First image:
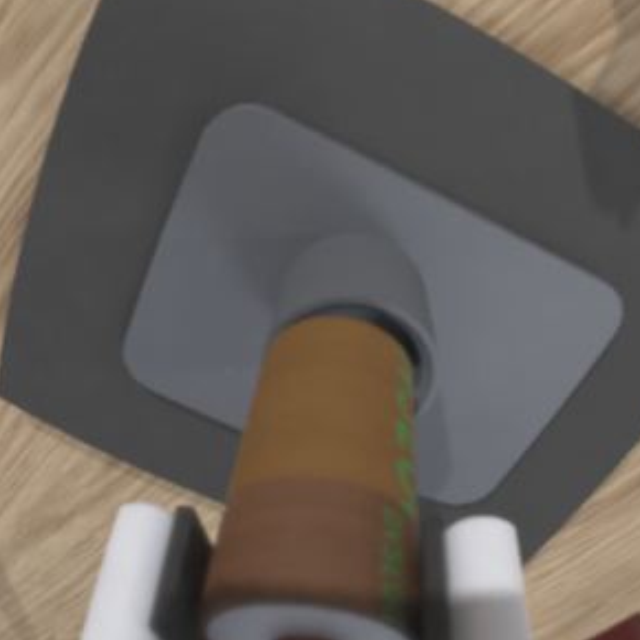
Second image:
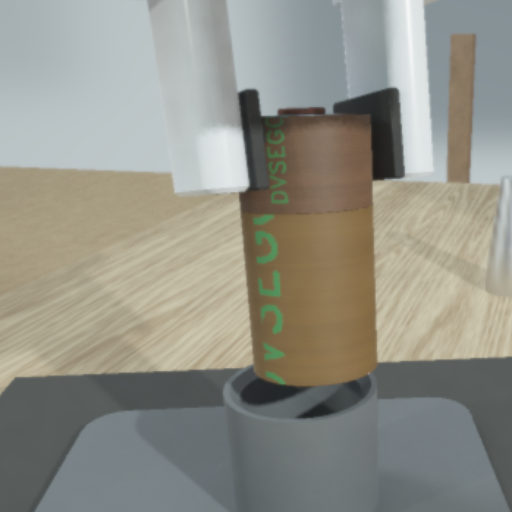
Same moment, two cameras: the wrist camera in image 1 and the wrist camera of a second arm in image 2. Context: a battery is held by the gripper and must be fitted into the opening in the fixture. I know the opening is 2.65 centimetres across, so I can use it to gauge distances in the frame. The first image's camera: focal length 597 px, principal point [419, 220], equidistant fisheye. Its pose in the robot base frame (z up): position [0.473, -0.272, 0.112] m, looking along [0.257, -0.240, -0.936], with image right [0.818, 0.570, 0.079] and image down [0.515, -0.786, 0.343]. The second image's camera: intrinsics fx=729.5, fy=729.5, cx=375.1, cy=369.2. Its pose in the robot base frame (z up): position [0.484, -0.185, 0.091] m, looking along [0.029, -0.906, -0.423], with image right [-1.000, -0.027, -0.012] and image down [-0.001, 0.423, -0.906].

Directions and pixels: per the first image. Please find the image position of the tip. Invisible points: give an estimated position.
[337, 376]
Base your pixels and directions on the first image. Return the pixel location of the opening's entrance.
[350, 376]
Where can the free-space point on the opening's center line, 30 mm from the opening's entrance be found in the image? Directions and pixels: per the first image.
[347, 494]
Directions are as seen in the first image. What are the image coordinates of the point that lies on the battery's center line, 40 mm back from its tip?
[315, 579]
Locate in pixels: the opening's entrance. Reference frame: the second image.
[300, 385]
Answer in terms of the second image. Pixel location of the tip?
[316, 366]
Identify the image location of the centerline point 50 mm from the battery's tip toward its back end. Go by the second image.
[301, 115]
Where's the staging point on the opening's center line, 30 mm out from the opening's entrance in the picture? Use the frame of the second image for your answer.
[292, 249]
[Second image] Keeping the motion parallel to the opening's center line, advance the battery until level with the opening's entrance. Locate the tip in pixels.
[317, 389]
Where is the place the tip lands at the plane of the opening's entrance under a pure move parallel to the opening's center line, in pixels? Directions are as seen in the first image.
[338, 359]
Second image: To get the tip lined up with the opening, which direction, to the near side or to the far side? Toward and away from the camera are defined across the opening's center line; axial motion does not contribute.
Far side
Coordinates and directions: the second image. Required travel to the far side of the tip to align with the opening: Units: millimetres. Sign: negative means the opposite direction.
2
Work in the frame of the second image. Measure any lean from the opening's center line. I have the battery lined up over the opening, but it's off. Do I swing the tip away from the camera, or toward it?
Away from the camera.
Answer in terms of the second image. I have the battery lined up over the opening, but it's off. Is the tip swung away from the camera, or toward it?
Toward the camera.
